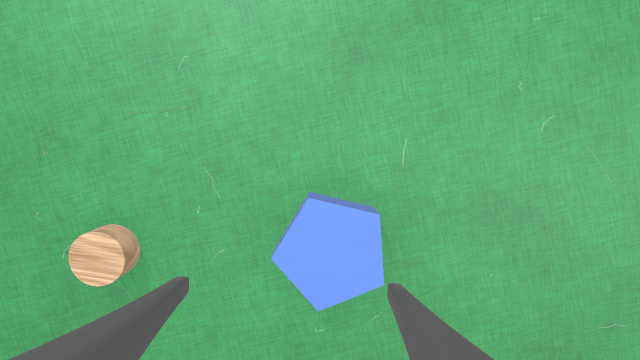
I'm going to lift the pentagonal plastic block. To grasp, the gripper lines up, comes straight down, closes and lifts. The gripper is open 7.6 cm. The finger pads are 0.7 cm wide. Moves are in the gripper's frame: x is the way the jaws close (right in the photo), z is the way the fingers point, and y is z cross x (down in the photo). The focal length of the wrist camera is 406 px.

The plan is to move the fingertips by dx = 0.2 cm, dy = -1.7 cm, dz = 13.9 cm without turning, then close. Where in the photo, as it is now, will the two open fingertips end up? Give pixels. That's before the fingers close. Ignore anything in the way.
(253, 191) and (358, 195)

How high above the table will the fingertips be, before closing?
1.5 cm

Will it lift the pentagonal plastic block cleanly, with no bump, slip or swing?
No

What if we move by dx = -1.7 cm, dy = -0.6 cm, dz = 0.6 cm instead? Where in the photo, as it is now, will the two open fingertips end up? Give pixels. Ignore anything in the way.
(149, 264) and (342, 270)
